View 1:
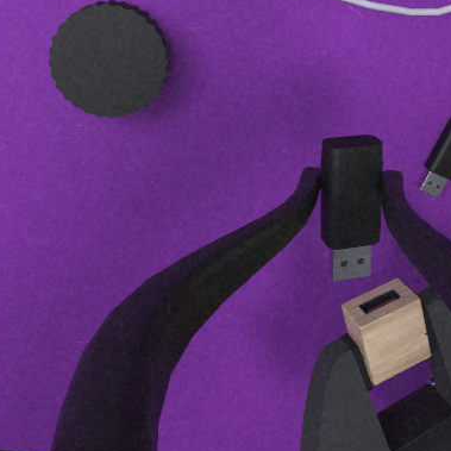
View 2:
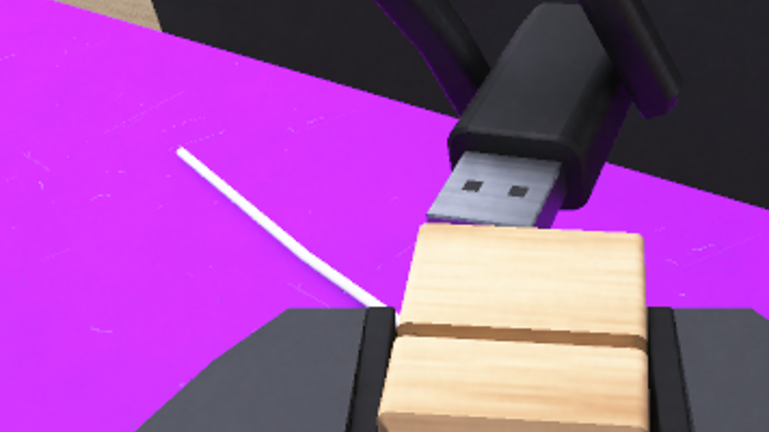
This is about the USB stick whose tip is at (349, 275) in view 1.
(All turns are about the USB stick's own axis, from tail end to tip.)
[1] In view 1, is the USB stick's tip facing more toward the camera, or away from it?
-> away
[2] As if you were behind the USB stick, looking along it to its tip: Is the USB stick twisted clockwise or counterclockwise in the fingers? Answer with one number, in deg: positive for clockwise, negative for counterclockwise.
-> -24
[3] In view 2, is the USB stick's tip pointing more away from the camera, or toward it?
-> toward
